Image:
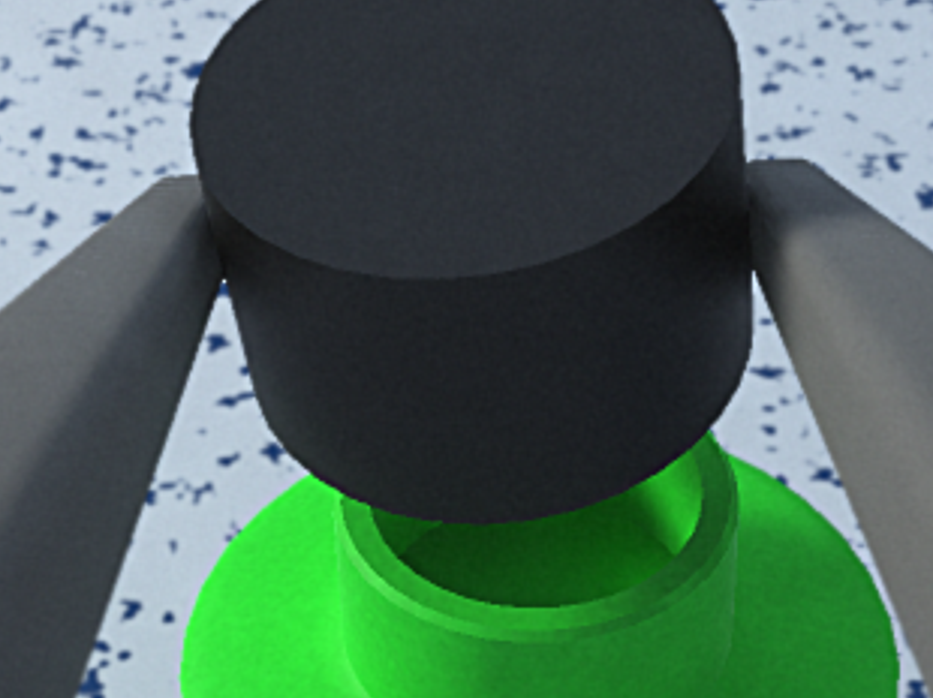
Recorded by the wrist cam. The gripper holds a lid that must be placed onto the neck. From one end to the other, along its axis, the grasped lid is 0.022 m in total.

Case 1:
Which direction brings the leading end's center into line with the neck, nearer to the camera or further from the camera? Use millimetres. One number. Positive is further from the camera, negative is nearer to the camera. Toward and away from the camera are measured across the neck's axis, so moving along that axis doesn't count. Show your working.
Leading end at [500, 331], neck at [535, 487]
Gap along the axis ≈ 12.9 mm
Pushed straight on, it lands at [503, 474]
Its miss has a component of 13.9 px further from the camera
Scale that way ≈ 9.79 px/mm
Offset = 13.9 / 9.79 = 1.4 mm
Answer: -1.4
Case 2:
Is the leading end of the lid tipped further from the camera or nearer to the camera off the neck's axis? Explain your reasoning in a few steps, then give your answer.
If it were straight, the lid would be seen about 51° from end-on
It's seen about 45° from end-on
Its rear end leans 51 - 45 = 6° nearer to the camera, so its leading end points further from the camera
Answer: further
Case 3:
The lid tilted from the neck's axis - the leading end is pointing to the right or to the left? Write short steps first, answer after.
Leading end at [500, 331]
20 mm back along its center line: [465, 103]
If it were straight, that would be at [494, 80]
The difference has a component of 29.1 px to the left
At about 16.23 px/mm, that's 29.1 / 16.23 = 1.8 mm
Its rear end leans asin(1.8 / 20) = 5° that way, so its leading end points to the right
Answer: right
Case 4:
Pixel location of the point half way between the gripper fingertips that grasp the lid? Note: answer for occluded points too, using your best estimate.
[484, 205]
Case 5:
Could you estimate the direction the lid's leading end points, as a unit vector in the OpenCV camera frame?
[0.12, 0.74, 0.66]
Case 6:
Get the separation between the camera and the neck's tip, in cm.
17.0 cm
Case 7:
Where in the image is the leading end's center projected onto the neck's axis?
[533, 344]
